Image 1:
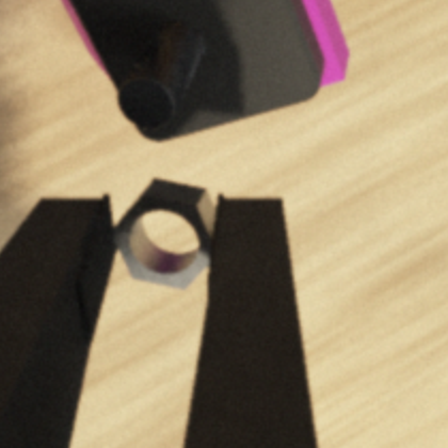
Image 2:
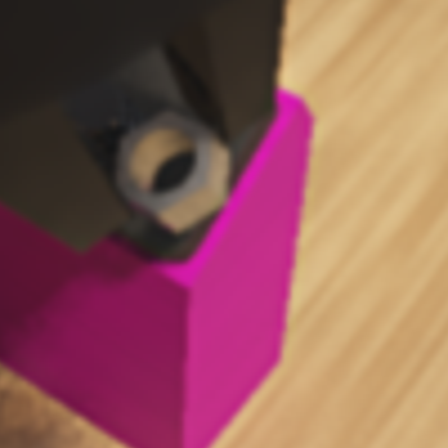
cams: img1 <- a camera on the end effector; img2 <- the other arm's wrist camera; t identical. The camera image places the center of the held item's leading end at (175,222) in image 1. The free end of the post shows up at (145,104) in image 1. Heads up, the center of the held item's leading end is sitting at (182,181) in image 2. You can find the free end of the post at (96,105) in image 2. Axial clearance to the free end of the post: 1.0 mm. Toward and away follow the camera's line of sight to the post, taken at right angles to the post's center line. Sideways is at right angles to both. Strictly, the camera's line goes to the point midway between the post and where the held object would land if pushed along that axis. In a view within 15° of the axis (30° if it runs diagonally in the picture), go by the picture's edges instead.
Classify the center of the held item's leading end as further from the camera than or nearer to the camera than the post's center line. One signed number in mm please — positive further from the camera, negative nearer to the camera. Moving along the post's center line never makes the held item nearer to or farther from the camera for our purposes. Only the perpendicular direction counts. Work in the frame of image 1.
11
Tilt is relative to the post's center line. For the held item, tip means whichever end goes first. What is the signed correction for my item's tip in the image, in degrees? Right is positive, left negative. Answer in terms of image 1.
-3.7°
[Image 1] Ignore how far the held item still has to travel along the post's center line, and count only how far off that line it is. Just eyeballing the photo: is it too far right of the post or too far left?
It's too far right.
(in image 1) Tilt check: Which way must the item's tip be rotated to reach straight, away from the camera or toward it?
The tip must be rotated 9.5° toward the camera.
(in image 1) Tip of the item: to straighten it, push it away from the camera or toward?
Toward
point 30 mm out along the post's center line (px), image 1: (35,294)
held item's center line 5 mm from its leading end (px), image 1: (164,243)
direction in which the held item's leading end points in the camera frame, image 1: [0.08, -0.42, 0.91]
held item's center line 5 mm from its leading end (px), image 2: (164,161)
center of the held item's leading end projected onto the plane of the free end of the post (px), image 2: (185,184)
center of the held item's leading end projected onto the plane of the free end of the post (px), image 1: (177,217)
